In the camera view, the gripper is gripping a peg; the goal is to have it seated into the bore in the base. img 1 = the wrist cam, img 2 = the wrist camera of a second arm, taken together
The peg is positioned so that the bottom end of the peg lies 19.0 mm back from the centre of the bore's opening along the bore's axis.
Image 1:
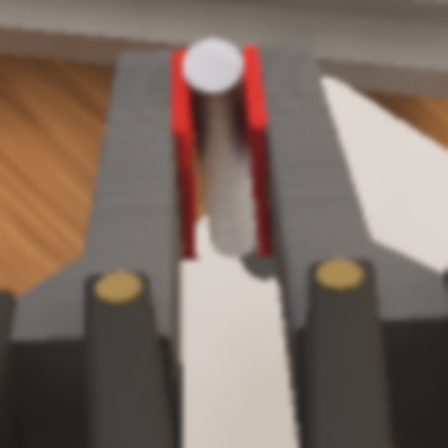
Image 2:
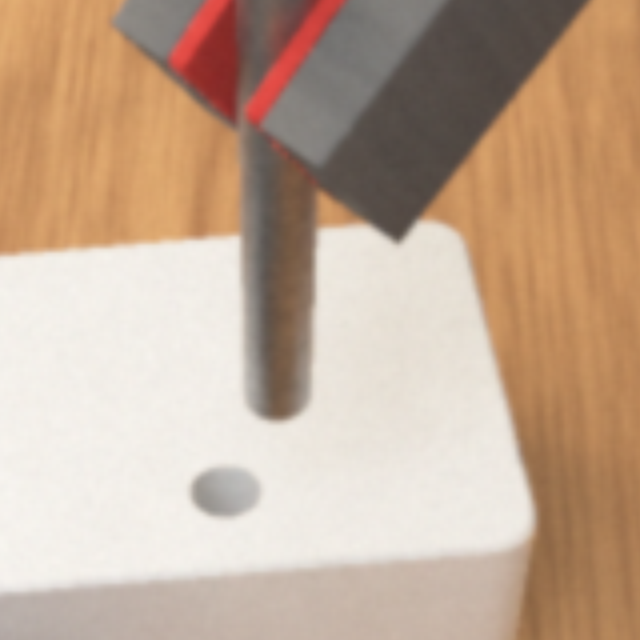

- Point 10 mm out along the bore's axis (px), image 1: [268, 238]
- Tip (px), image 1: [232, 235]
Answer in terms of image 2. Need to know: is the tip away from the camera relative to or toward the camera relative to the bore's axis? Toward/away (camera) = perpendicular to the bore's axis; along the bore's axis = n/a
Toward
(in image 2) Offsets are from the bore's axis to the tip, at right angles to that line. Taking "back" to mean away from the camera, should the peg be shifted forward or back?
back
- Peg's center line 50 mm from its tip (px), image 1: [216, 94]
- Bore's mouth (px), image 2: [225, 491]
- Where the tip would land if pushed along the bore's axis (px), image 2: [276, 511]
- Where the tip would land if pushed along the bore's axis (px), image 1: [227, 268]
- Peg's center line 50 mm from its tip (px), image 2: [280, 28]
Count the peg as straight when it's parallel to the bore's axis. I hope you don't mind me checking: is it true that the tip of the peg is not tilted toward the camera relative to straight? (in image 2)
Yes
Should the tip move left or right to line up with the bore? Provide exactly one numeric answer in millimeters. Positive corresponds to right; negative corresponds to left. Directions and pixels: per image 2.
-6
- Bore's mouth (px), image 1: [264, 255]
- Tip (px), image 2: [277, 394]
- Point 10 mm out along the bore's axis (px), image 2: [224, 432]
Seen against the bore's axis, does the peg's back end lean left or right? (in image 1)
Left
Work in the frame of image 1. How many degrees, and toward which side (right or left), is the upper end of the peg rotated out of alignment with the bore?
7° to the left
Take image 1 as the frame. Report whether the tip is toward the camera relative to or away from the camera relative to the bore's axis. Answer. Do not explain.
Toward
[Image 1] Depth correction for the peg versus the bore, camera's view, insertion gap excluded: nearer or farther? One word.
farther
